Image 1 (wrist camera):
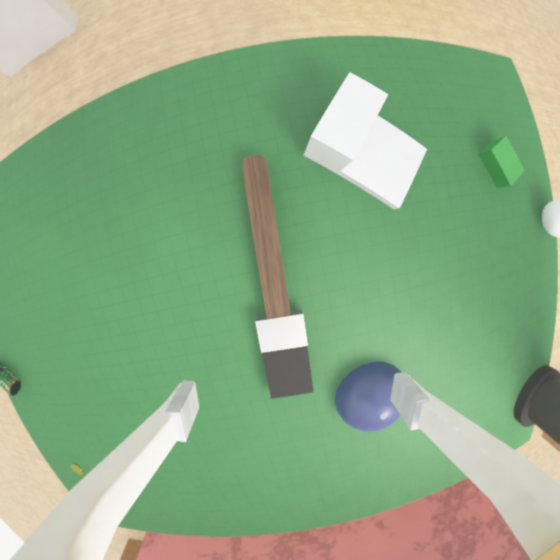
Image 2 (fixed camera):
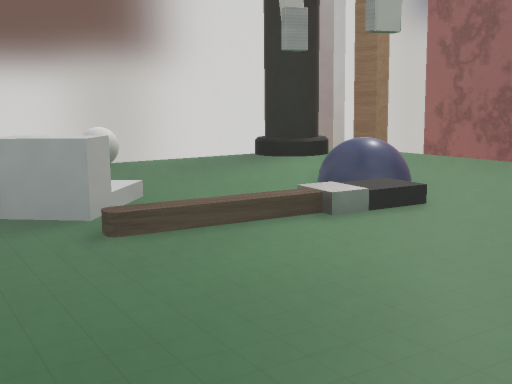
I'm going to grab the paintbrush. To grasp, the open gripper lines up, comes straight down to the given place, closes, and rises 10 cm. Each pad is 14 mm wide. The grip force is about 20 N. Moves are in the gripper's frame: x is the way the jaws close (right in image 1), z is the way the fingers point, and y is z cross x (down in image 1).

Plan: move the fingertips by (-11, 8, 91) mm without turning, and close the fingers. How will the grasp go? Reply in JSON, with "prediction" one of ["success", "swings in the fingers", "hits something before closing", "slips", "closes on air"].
{"prediction": "success"}

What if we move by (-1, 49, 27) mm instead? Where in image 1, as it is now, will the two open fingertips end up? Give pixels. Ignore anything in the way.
(216, 433) and (365, 427)

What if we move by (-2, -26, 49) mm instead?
(209, 318) and (364, 314)

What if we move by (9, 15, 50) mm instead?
(230, 375) and (374, 368)

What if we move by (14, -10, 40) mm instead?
(233, 346) and (390, 339)
